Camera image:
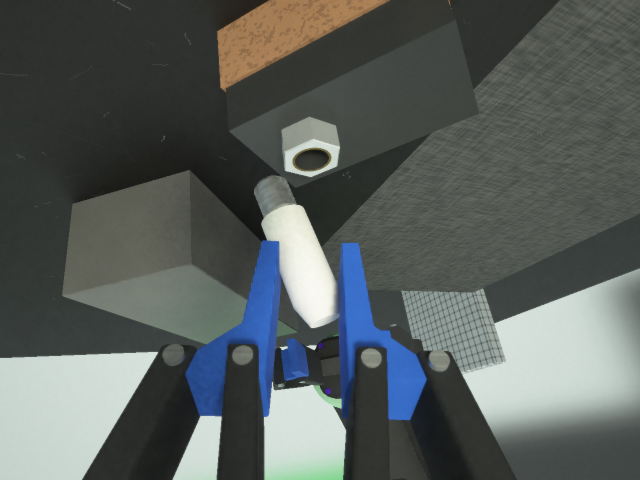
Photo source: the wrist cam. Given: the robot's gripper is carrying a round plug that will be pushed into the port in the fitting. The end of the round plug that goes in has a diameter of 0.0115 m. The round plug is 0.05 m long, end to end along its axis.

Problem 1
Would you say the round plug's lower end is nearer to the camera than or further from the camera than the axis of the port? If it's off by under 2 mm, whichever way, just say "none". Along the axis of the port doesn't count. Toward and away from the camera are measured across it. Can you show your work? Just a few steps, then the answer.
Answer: Leading end at (268, 183), port at (311, 160)
Gap along the axis ≈ 9.9 mm
Pushed straight in, it lands at (266, 158)
Its miss has a component of 7.2 px nearer to the camera
Scale that way ≈ 1.72 px/mm
Offset = 7.2 / 1.72 = 4.2 mm
Final answer: nearer
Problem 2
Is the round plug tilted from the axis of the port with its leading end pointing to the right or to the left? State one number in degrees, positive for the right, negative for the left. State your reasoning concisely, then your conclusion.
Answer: Leading end at (268, 183)
30 mm back along its center line: (301, 261)
If it were straight, that would be at (277, 266)
The difference has a component of 23.6 px to the right
At about 3.29 px/mm, that's 23.6 / 3.29 = 7.2 mm
Its tail end leans asin(7.2 / 30) = 14° that way, so its leading end points to the left
Final answer: -14
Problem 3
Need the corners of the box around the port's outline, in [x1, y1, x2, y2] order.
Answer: [294, 149, 328, 170]
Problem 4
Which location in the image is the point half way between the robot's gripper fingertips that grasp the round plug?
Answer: (309, 265)
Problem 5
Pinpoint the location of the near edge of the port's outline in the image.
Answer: (311, 149)
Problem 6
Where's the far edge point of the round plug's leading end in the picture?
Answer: (270, 189)
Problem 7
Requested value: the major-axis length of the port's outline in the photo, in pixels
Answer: 34
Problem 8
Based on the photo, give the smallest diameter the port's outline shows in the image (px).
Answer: 20
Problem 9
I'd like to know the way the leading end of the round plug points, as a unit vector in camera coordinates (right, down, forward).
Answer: [-0.37, -0.85, 0.38]
